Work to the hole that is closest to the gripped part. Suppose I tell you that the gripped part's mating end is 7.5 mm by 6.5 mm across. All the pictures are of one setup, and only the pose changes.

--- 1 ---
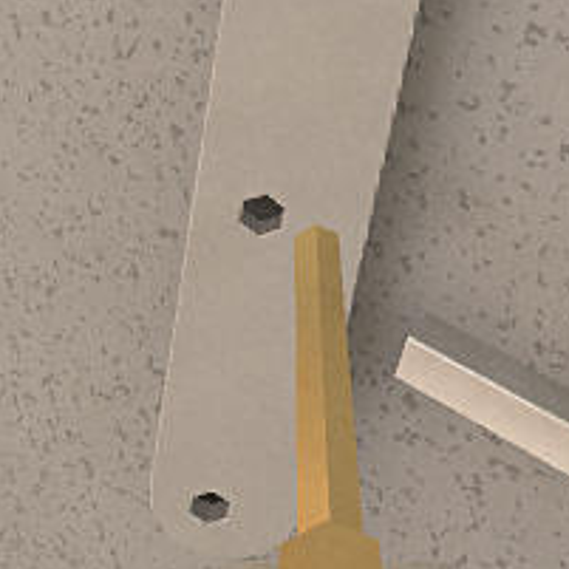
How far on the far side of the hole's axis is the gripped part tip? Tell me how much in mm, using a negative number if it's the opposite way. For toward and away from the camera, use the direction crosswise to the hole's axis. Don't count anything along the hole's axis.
-10.0

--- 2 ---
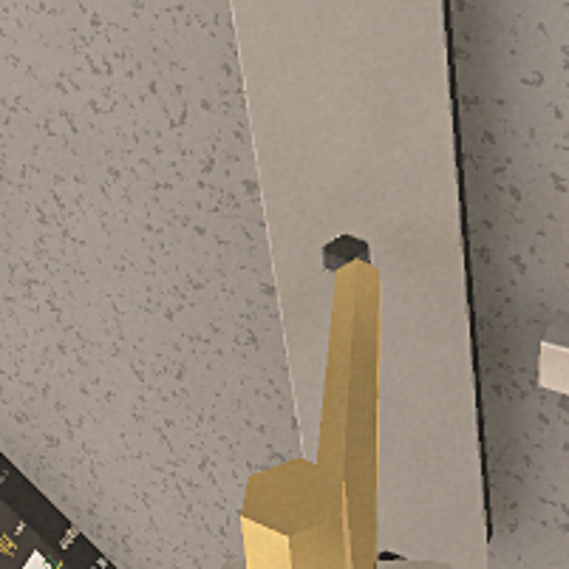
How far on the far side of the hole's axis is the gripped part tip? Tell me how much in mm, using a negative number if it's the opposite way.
-3.2

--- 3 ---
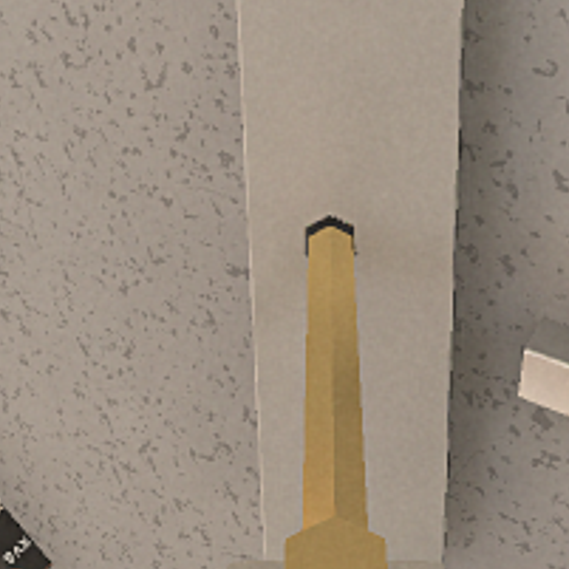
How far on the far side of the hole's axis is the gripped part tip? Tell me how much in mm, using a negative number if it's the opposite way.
0.0

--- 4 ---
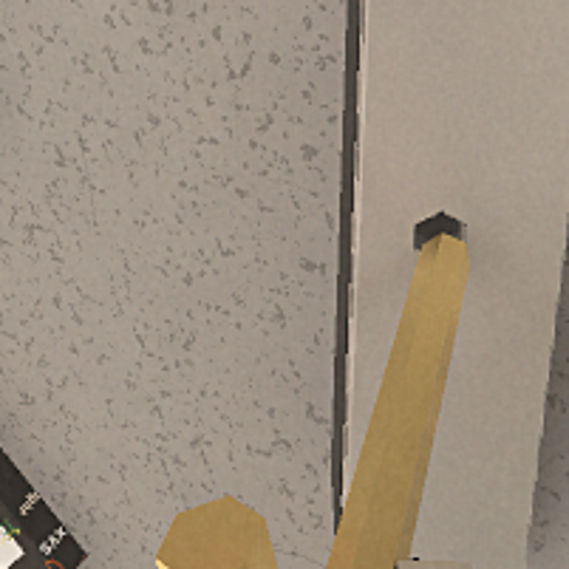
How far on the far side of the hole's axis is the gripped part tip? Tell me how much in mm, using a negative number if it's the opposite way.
1.6

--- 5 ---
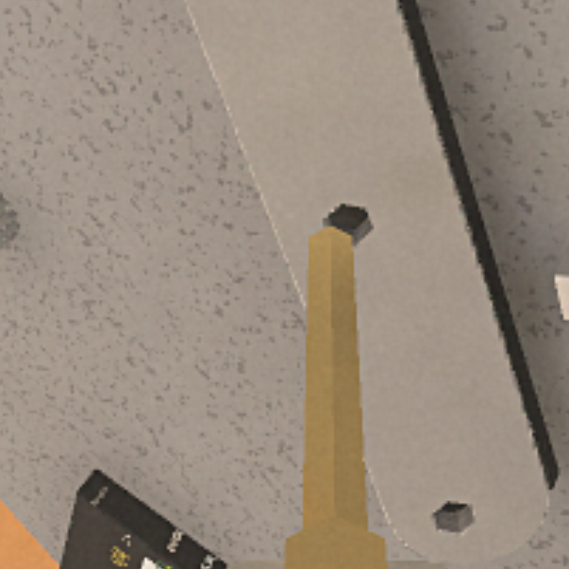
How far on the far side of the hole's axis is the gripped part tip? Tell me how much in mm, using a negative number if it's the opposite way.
-7.4

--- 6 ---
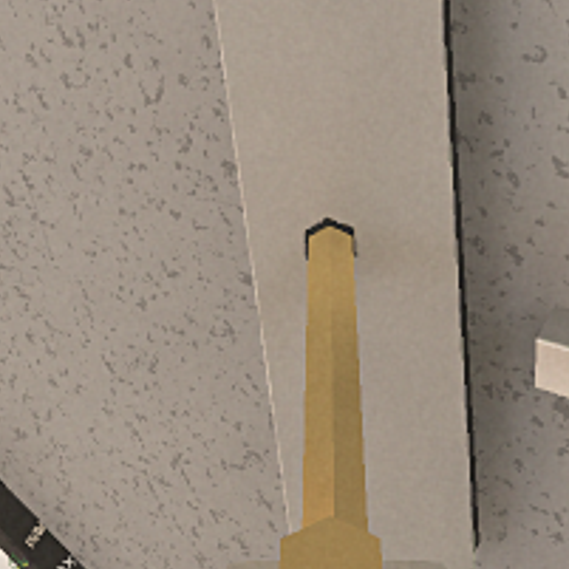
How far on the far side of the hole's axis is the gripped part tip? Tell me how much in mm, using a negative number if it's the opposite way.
0.0

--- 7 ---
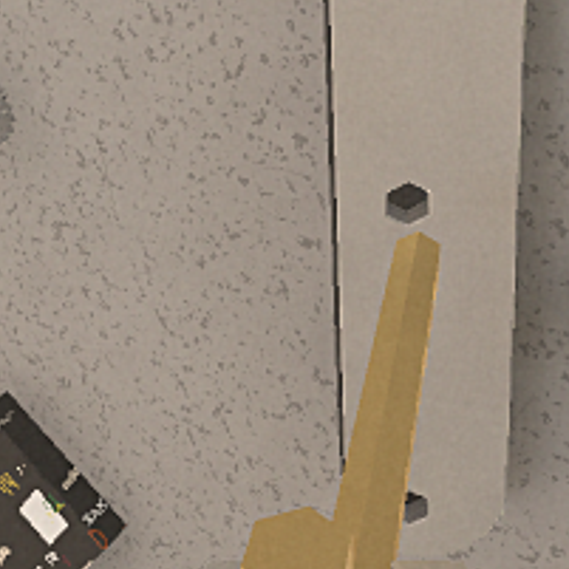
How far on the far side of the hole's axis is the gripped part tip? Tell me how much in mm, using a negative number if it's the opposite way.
-5.7

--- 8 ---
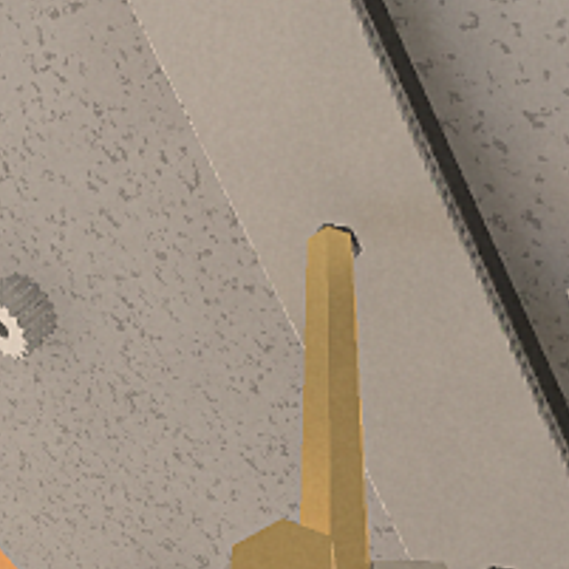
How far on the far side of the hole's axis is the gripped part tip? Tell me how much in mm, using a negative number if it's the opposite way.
-4.4
